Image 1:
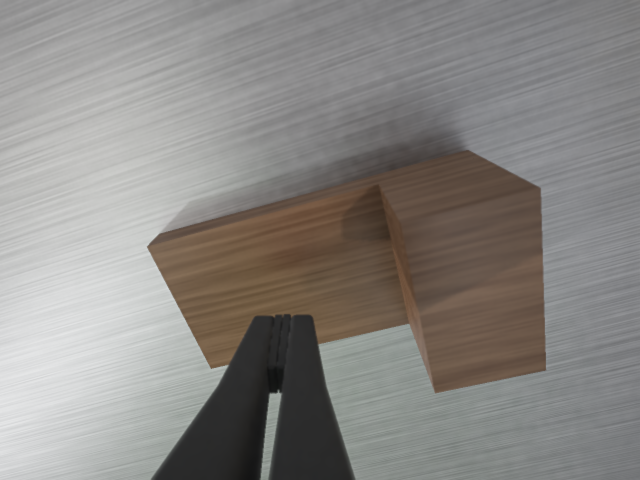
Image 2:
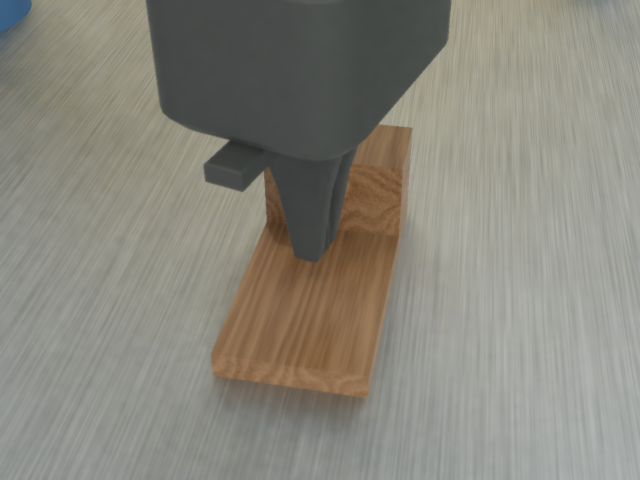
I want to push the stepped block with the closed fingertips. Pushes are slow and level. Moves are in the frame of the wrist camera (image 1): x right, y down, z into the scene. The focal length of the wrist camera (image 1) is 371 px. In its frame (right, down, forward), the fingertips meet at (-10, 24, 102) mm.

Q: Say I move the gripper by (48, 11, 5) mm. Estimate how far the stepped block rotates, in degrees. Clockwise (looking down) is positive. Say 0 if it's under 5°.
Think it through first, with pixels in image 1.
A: The push goes from (283, 325) to (453, 358).
In image 1, it goes mostly right.
The center of mass is at (382, 270). Projected to the push's height, it's at (391, 296).
The push's line passes below the center of mass.
Pushing right, below the center of mass, turns it counterclockwise.
Answer: -18

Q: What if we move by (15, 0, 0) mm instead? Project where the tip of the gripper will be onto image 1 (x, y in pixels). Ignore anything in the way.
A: (340, 325)

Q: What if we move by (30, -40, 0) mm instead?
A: (392, 178)

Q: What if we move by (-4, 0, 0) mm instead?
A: (268, 325)
